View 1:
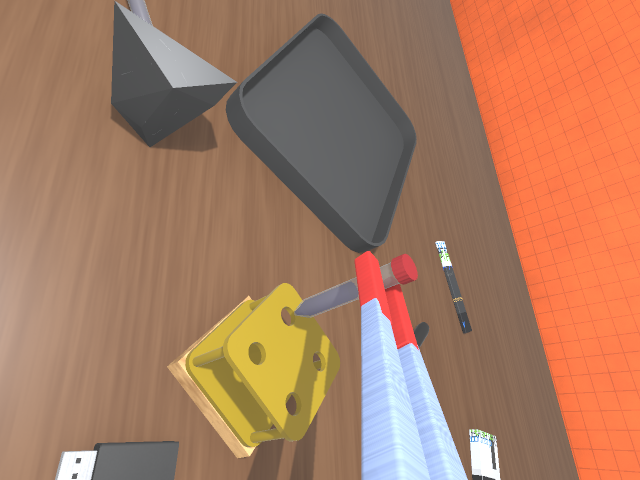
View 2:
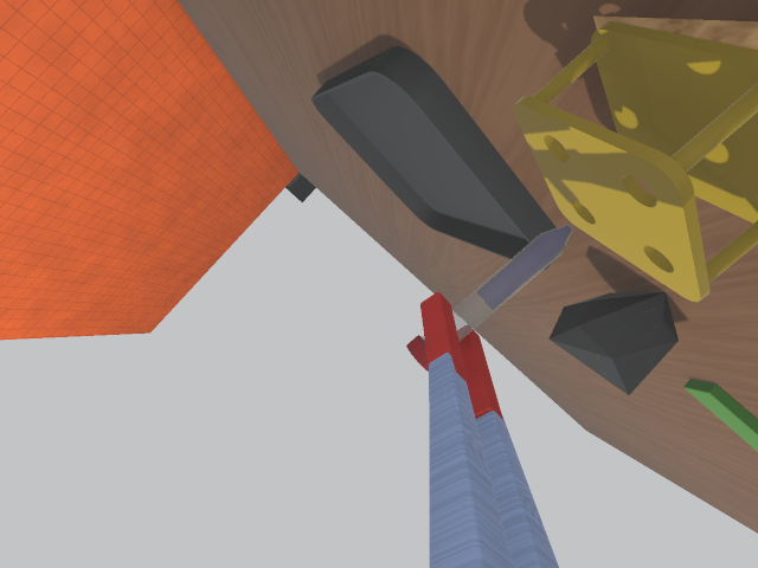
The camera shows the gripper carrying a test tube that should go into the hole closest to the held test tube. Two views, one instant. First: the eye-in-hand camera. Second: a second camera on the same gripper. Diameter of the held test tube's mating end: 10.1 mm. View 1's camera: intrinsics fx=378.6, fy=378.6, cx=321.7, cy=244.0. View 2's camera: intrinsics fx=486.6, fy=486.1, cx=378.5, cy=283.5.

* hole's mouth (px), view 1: (288, 316)
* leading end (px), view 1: (295, 313)
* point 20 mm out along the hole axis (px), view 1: (314, 305)
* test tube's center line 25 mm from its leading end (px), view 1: (330, 299)
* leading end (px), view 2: (571, 226)
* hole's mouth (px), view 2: (583, 212)
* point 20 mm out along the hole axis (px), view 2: (539, 250)
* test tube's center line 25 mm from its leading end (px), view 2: (516, 273)
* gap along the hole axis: 6.4 mm
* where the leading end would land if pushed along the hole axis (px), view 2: (585, 214)
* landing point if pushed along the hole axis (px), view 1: (287, 316)
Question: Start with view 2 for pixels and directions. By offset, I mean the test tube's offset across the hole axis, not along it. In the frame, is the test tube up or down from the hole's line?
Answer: It's down from the line in the frame.
